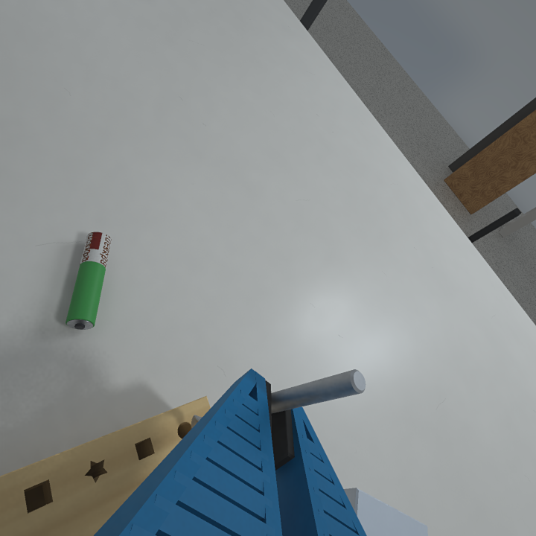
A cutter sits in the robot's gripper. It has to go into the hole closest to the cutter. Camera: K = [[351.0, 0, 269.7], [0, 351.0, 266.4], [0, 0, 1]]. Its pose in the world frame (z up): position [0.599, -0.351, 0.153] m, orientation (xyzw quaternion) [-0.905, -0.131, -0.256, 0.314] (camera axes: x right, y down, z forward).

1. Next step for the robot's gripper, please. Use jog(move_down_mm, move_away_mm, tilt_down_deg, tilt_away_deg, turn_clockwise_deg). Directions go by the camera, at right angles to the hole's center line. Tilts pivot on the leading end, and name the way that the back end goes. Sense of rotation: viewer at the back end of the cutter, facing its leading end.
jog(1.0, -1.5, -6, -4, 0)

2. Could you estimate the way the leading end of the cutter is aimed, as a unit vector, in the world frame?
[-0.12, 0.04, -0.99]

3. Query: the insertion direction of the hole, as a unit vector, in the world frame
[0.00, 0.00, -1.00]

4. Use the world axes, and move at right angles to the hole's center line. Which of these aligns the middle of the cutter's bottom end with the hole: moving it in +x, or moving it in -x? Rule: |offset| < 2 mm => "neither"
neither

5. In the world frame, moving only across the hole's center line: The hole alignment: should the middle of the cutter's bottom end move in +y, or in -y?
-y

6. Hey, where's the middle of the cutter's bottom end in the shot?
(194, 422)

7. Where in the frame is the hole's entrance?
(185, 430)

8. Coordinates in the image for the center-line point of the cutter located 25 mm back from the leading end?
(237, 411)

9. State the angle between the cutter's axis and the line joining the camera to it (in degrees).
30

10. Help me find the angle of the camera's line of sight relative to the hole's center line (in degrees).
23

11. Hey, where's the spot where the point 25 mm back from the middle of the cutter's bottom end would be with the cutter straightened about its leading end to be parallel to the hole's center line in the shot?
(229, 405)

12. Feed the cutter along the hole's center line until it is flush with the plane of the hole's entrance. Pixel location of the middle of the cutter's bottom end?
(188, 425)

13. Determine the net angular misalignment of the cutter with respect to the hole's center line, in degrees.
8
